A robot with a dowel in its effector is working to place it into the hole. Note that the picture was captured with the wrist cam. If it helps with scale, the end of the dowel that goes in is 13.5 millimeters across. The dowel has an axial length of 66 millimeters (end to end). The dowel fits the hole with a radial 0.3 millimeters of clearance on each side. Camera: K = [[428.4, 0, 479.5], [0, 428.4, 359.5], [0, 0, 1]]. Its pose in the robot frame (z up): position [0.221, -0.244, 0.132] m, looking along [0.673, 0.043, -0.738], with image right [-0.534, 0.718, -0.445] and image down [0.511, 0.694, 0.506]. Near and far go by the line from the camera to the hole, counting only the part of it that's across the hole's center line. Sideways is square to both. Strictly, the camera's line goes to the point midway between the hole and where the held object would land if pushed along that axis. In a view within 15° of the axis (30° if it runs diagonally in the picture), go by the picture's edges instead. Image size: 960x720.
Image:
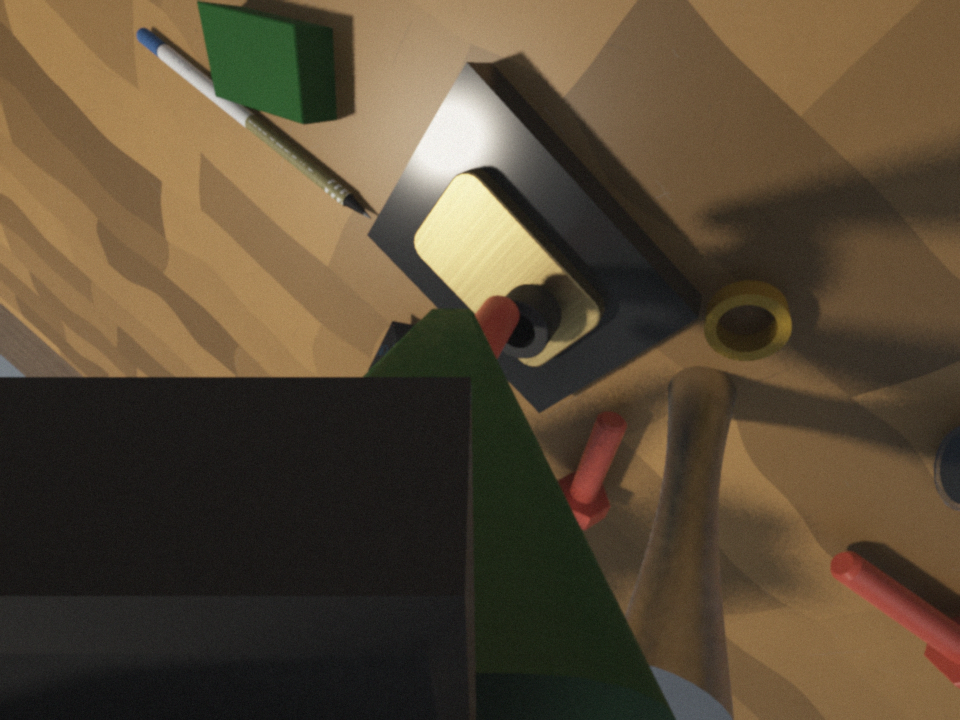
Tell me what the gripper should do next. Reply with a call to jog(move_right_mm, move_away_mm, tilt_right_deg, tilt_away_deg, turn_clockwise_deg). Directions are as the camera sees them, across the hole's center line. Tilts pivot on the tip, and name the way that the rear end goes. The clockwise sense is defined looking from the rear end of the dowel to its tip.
jog(8.5, 4.7, -6, 4, 0)

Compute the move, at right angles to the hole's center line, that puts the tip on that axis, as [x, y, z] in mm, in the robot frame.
[4.3, 8.8, 0.0]

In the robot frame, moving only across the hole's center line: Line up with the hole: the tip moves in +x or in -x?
+x

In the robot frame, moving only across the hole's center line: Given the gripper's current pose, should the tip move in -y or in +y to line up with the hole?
+y

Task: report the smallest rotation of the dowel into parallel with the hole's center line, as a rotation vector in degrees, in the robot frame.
[6, 4, 0]

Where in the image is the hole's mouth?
[516, 331]

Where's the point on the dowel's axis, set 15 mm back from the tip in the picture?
[488, 332]

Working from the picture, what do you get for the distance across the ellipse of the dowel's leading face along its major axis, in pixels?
29 px

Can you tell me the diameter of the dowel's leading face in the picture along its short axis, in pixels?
25 px

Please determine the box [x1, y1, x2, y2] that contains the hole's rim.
[498, 313, 534, 348]

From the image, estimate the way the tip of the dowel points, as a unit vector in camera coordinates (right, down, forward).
[0.33, -0.53, 0.78]

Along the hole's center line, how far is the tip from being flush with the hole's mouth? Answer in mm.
3.7 mm

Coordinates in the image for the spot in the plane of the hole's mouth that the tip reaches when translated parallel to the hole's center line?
[505, 306]
